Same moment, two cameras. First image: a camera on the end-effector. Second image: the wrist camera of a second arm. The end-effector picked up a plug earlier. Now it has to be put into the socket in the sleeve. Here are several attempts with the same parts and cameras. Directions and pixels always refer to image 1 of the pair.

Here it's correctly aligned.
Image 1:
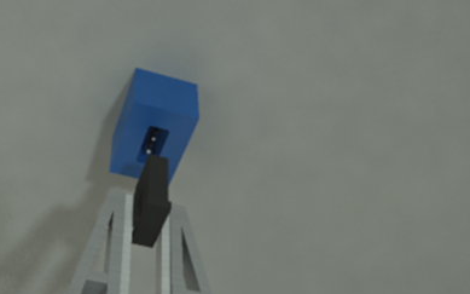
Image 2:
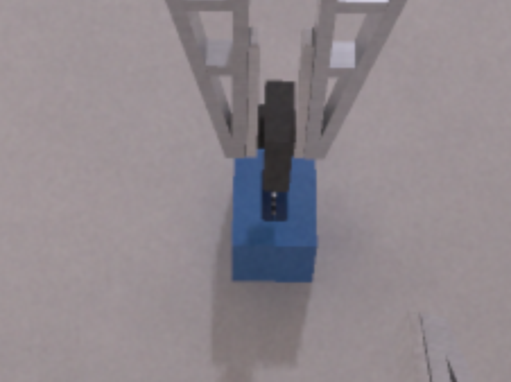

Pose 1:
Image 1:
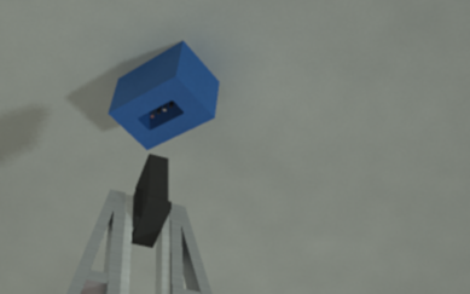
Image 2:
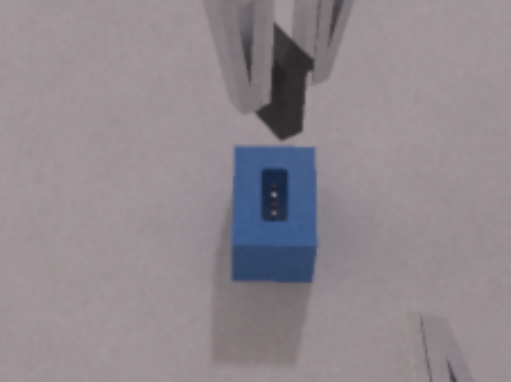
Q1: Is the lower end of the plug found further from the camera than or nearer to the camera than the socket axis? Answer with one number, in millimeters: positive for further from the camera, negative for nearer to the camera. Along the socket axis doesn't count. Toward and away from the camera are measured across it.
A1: -2.0
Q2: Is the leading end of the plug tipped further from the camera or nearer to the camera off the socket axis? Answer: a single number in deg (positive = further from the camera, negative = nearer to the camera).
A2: +7
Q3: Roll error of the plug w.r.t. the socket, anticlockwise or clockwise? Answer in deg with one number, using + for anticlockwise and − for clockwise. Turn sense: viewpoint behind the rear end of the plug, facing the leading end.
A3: +33

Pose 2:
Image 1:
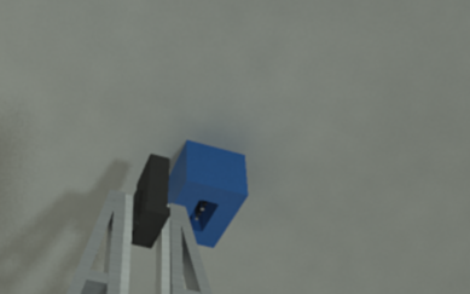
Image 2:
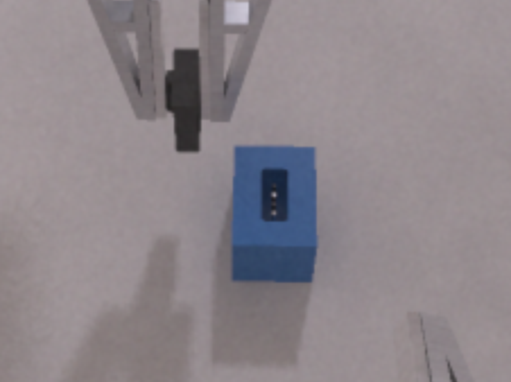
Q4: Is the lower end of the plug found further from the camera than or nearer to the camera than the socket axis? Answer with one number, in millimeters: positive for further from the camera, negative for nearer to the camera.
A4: -17.6
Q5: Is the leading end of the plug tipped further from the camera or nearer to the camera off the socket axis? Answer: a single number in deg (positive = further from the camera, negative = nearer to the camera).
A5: -3
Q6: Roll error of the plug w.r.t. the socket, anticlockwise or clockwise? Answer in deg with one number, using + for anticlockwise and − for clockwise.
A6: 0

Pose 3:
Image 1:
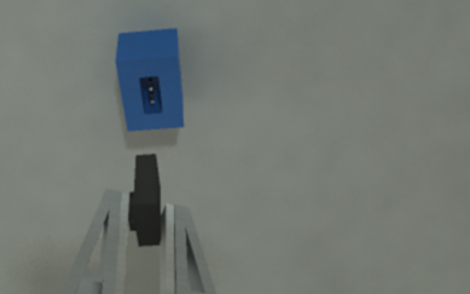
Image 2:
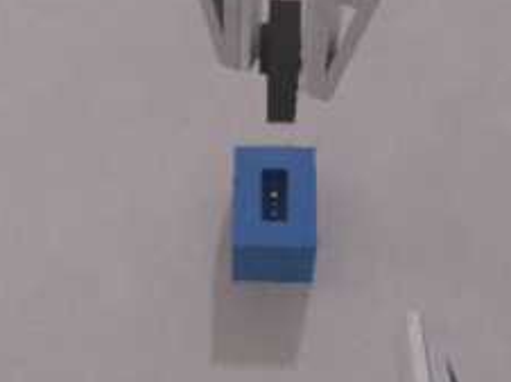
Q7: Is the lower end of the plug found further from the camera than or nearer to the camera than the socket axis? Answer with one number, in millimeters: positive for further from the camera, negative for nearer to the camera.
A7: 0.0
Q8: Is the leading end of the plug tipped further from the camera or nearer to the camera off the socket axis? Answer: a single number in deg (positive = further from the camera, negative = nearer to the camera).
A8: 0
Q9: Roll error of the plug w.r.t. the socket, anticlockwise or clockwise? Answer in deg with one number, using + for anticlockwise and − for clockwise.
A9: 0
